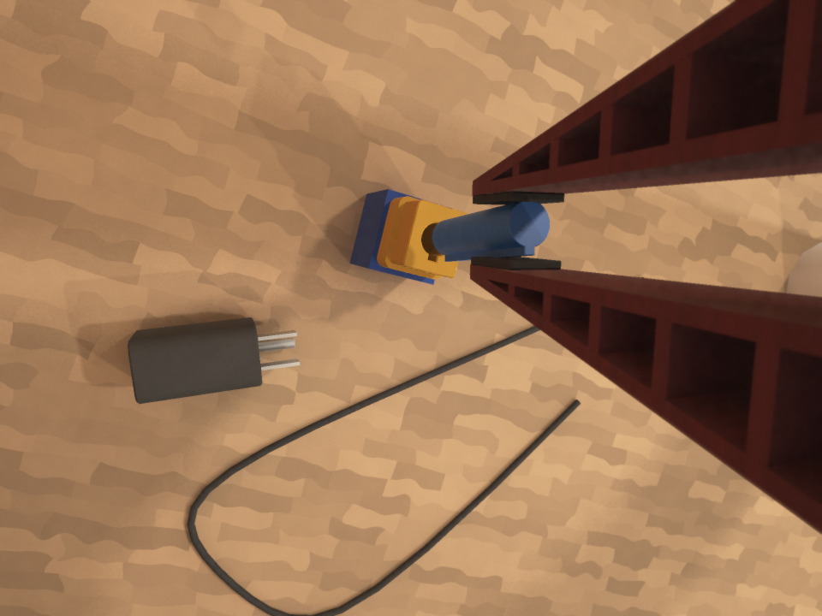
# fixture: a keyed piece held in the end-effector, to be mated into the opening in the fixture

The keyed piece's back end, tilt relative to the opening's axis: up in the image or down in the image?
up

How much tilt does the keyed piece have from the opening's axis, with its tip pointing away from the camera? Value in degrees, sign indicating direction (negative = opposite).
-1

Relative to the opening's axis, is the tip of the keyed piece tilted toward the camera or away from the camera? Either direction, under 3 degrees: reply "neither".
neither

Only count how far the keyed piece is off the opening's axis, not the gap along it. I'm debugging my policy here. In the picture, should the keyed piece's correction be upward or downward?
Downward

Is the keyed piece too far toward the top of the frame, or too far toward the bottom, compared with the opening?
Too far toward the top

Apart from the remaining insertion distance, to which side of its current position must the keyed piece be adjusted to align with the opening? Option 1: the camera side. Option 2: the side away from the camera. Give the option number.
2

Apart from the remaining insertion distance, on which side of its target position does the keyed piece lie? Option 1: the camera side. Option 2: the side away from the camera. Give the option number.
1

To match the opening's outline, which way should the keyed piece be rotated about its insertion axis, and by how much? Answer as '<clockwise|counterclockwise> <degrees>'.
clockwise 14

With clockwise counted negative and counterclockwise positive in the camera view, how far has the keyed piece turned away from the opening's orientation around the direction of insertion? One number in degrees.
+14°
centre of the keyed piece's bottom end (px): (448, 237)
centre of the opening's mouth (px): (437, 239)
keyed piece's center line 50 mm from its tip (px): (529, 223)
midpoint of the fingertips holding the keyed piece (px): (494, 230)
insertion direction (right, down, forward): [-0.32, -0.13, 0.94]
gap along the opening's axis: 20.2 mm
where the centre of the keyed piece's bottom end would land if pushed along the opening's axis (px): (427, 236)
